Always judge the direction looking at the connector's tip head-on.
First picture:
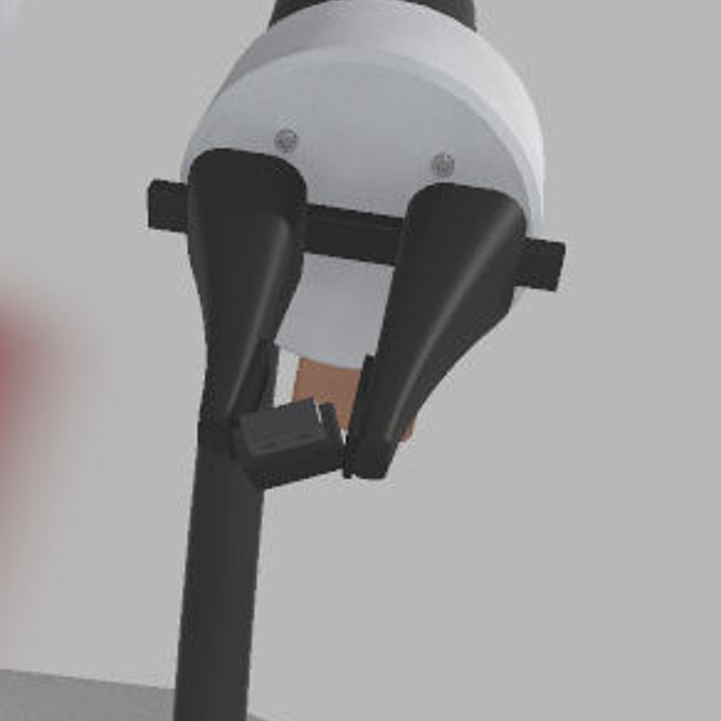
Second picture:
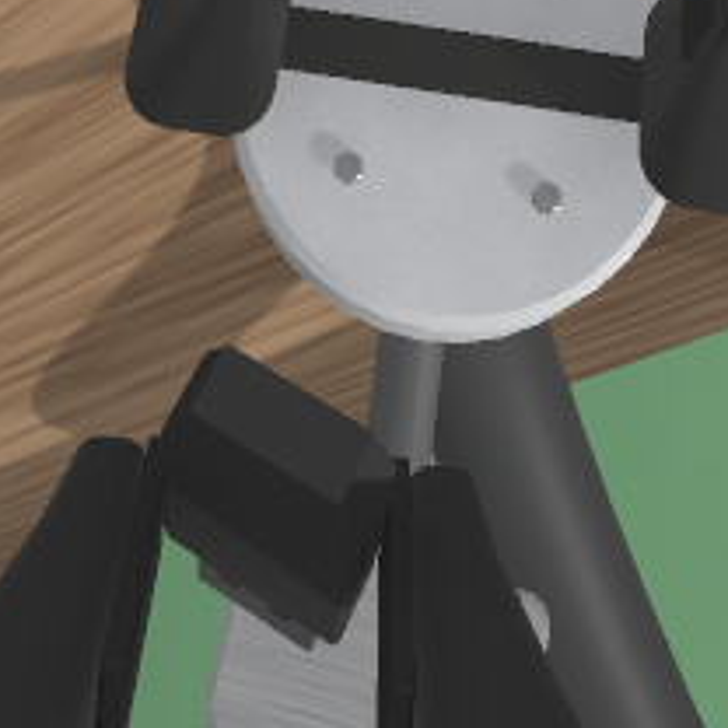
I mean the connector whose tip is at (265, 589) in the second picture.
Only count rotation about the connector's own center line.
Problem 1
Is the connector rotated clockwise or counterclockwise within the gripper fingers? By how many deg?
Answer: counterclockwise, 24.5 degrees

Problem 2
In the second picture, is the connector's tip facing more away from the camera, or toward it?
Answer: away
